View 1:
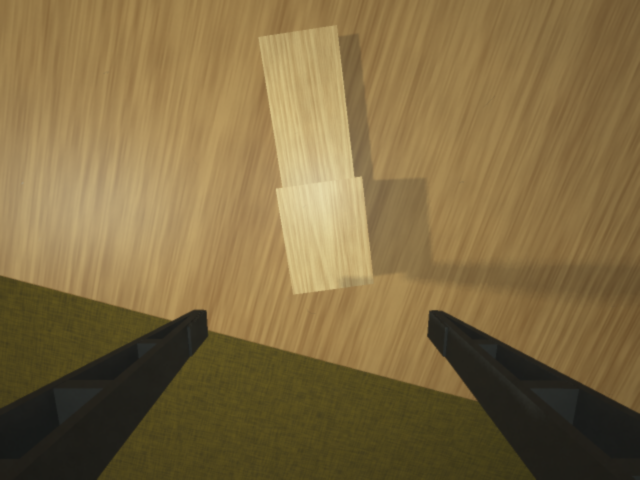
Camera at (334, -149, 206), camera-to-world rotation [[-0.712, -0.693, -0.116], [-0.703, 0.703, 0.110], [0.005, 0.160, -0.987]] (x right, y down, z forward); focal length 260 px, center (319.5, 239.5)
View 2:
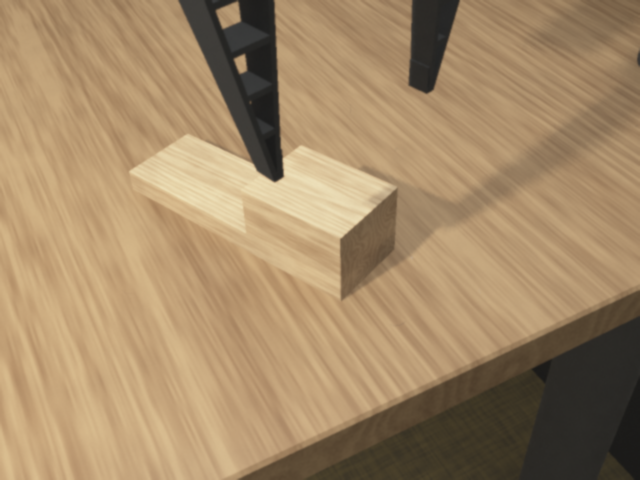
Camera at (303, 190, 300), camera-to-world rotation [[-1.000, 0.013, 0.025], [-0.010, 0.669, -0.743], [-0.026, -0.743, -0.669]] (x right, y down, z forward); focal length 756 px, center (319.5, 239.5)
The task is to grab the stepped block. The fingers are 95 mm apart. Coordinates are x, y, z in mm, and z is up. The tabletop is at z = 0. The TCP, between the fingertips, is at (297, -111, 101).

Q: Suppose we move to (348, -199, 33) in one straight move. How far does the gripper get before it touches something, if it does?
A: All the way
